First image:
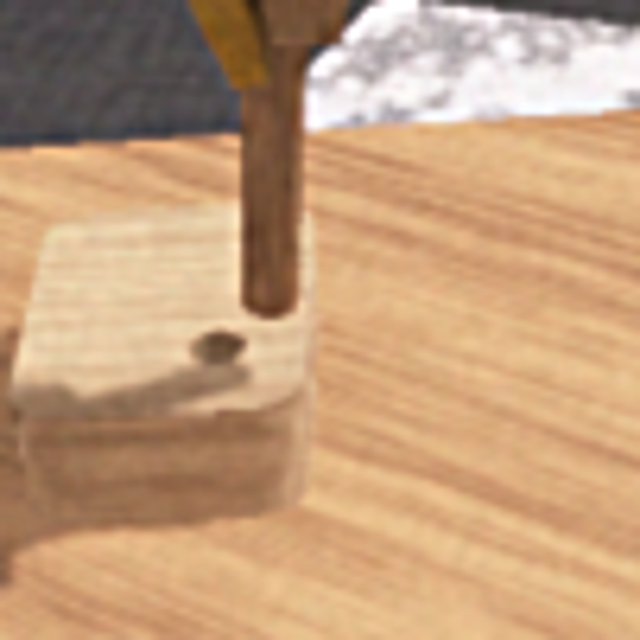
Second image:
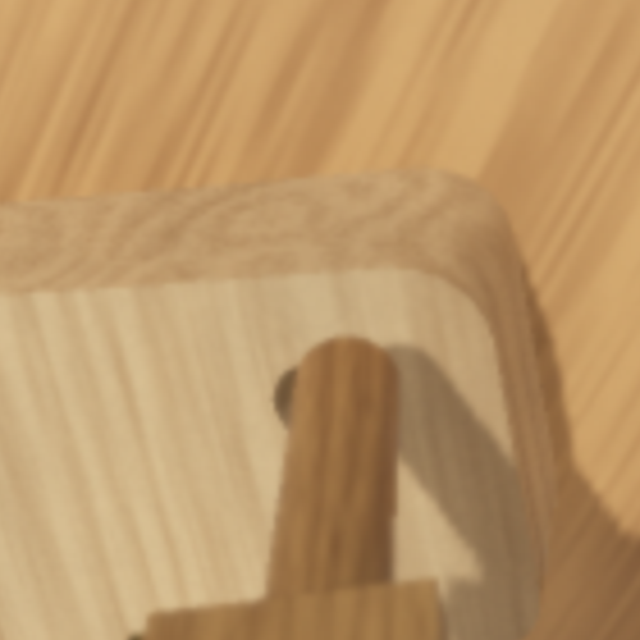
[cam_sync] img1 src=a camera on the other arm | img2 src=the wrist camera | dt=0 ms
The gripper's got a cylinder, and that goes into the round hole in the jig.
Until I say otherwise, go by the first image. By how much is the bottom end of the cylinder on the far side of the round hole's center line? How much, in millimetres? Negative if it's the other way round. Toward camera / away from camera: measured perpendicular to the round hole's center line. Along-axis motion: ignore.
-6.8

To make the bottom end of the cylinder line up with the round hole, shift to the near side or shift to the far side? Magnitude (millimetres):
far side, 6.8 mm

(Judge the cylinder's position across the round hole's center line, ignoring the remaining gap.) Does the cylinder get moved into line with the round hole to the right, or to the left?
left

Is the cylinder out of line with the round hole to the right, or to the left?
right

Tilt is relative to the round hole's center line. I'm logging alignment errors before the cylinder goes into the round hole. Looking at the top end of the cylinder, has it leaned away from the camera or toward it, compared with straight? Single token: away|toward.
toward

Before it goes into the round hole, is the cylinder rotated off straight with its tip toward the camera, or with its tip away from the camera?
It's rotated with its tip away from the camera.
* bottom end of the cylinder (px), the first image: [269, 299]
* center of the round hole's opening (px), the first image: [217, 347]
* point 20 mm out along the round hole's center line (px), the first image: [203, 220]
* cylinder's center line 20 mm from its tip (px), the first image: [272, 176]
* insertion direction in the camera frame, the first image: [0.11, 0.68, 0.72]
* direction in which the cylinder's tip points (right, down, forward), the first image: [0.02, 0.57, 0.82]
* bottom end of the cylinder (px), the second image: [348, 383]
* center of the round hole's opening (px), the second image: [321, 404]
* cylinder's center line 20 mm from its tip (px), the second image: [336, 507]
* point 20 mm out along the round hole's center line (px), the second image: [276, 543]
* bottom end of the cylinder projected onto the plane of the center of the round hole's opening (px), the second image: [370, 312]
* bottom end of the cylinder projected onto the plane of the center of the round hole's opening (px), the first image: [275, 367]

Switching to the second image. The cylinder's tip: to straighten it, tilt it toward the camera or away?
Toward, by 9°.

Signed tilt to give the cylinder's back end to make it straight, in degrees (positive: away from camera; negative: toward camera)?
+9°
